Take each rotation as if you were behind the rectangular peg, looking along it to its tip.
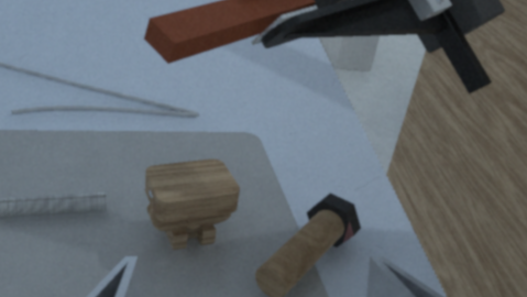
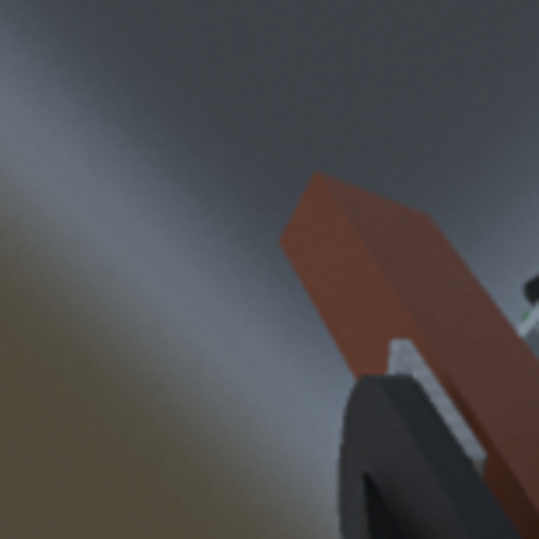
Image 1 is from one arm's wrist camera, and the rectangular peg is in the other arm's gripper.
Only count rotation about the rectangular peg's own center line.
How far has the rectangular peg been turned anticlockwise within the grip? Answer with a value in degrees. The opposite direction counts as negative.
-21.8
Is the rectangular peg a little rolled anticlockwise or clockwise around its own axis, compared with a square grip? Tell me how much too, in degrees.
21.8 deg clockwise
